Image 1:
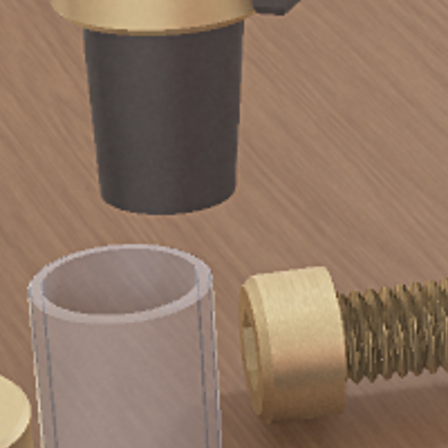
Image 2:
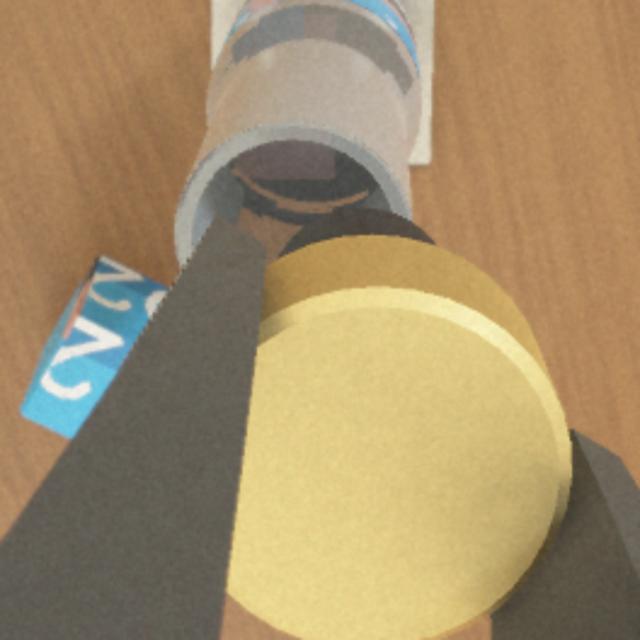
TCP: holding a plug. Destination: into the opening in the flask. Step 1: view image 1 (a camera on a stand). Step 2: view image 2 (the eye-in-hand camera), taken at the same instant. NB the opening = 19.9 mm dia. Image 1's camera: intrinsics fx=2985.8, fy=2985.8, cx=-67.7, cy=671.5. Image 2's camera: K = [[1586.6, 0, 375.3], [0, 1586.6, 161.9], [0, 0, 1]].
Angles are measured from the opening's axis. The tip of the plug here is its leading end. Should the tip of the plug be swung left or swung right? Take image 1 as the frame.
It should be swung right.

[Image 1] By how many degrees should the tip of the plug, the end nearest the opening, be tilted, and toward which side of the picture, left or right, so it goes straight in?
2° to the right

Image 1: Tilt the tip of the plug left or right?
Right

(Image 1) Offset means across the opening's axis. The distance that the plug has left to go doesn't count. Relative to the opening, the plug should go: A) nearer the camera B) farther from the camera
B

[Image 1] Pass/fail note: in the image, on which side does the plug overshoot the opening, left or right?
Right

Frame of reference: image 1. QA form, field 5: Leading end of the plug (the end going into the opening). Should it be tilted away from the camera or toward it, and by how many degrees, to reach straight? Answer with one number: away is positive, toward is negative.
2°

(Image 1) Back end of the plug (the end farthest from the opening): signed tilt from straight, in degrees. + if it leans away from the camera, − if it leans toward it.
2°
